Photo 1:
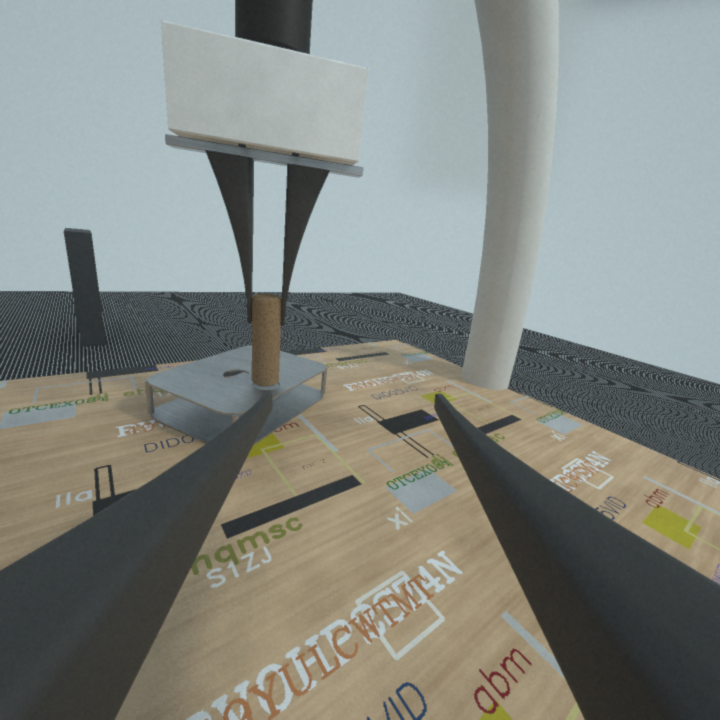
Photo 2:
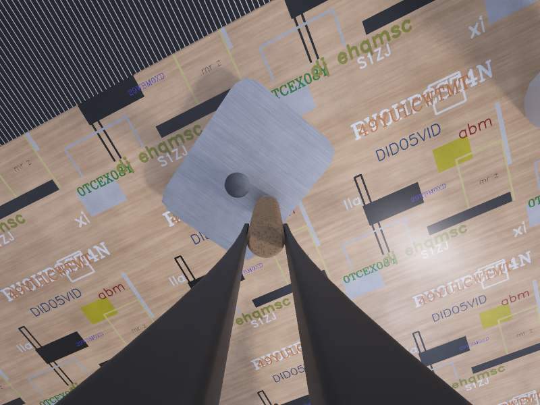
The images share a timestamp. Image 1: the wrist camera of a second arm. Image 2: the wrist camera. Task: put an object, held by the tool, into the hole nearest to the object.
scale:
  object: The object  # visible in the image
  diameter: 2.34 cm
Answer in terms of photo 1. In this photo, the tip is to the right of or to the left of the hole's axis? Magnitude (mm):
Left, 0.9 mm
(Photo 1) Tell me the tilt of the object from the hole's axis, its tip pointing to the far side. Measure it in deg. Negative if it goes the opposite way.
0
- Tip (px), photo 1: [265, 382]
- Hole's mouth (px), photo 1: [266, 384]
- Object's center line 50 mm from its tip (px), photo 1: [266, 327]
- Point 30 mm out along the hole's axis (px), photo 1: [267, 352]
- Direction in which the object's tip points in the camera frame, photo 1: [-0.11, 0.93, 0.34]
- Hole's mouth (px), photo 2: [267, 207]
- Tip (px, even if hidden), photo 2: [266, 208]
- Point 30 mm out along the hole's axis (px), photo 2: [268, 216]
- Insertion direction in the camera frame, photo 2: [-0.02, -0.22, 0.97]
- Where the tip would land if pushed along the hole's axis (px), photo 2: [266, 207]
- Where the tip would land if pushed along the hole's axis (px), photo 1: [265, 384]
